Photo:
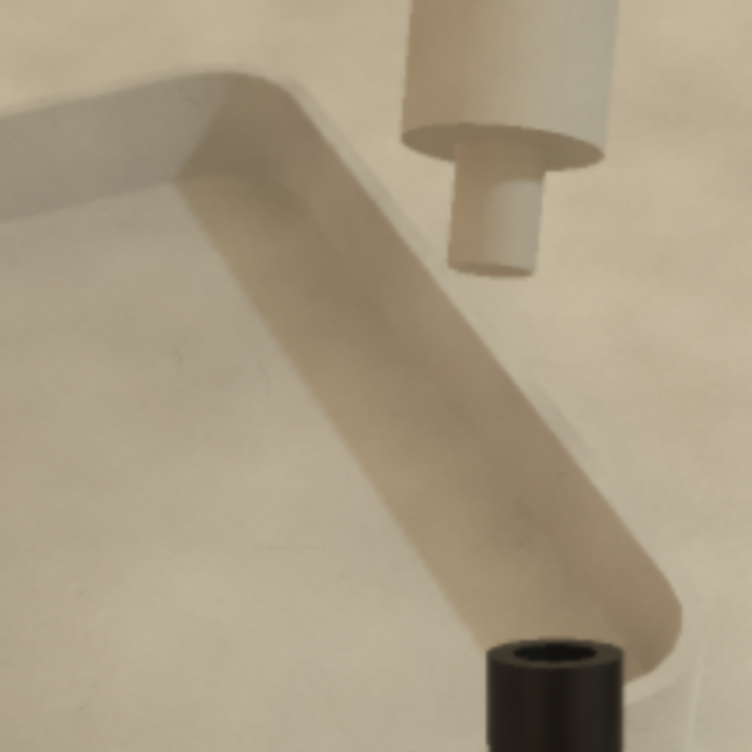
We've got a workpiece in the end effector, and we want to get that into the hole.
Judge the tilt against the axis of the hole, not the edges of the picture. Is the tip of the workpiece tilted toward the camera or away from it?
toward

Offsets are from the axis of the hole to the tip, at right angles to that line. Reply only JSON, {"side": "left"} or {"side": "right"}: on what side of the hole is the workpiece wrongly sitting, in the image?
{"side": "left"}

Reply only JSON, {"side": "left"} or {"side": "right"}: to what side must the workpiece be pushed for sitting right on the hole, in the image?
{"side": "right"}

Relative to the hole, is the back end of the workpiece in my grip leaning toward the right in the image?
Yes

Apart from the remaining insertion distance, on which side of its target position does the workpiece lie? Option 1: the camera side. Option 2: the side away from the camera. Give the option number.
1

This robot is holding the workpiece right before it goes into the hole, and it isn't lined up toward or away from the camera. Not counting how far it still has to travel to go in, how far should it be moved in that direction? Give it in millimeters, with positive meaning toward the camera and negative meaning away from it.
-6.1 mm
